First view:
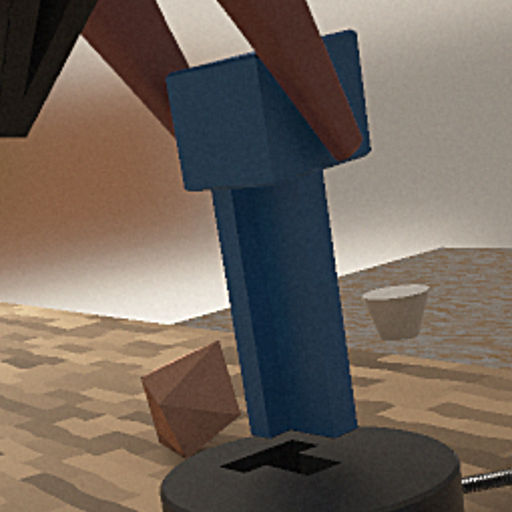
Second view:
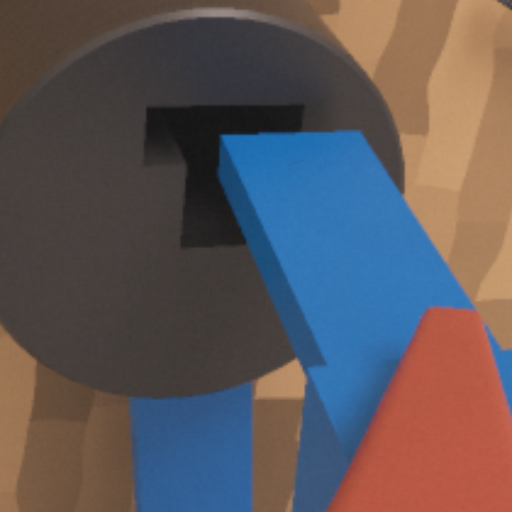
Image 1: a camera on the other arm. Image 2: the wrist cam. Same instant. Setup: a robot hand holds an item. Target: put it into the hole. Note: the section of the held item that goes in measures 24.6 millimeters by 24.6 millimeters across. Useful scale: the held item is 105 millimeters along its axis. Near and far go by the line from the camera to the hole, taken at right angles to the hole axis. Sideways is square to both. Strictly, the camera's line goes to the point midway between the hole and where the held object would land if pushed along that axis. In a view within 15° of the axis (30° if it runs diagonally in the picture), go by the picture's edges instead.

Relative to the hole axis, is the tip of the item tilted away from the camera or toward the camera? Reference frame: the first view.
Away

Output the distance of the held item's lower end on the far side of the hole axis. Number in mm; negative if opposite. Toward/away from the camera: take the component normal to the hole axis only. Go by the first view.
6.5

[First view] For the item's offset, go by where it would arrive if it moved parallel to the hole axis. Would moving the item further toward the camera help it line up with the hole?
Yes

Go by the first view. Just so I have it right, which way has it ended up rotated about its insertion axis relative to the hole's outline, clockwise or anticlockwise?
Anticlockwise

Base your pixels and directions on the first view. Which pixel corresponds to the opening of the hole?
[289, 460]

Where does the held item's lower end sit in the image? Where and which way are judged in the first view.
[313, 428]

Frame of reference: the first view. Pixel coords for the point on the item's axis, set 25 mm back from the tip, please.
[301, 344]

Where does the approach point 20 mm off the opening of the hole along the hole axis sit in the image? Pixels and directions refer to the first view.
[280, 393]

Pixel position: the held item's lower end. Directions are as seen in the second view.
[284, 194]

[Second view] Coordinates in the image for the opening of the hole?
[220, 178]

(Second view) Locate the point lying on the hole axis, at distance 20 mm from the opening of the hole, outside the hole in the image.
[250, 233]

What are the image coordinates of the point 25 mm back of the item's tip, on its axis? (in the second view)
[322, 269]

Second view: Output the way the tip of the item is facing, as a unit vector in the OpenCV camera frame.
[-0.30, -0.50, 0.81]

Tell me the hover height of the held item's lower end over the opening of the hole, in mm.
6.9 mm

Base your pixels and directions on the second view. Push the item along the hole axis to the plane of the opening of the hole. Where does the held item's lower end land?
[274, 176]

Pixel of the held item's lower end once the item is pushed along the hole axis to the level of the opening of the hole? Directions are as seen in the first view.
[316, 450]

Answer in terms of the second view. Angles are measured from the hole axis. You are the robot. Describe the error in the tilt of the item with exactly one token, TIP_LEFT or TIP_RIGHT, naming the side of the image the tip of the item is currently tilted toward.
TIP_RIGHT

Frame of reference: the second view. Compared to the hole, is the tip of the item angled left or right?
Right.
